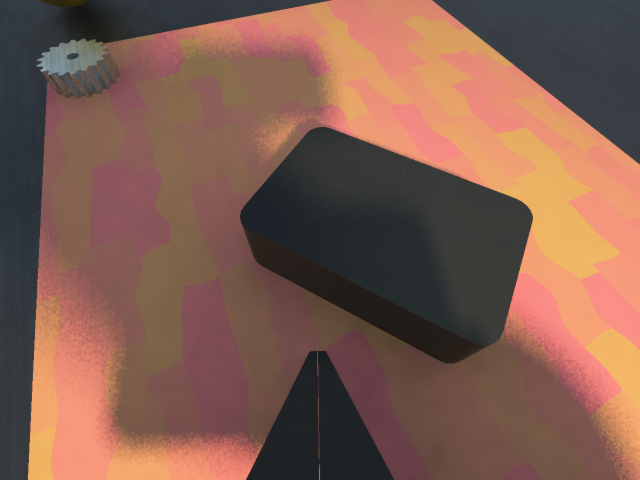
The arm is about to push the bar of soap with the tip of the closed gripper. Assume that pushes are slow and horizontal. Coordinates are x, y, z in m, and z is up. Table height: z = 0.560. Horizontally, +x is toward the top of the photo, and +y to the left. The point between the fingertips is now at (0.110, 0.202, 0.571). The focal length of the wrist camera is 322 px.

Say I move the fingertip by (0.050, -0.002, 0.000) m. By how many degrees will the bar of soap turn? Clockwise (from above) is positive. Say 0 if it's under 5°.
26

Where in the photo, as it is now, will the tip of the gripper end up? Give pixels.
(323, 224)

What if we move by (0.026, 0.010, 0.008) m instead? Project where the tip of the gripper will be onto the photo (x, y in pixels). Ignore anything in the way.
(288, 269)

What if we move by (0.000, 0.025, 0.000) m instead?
(238, 356)
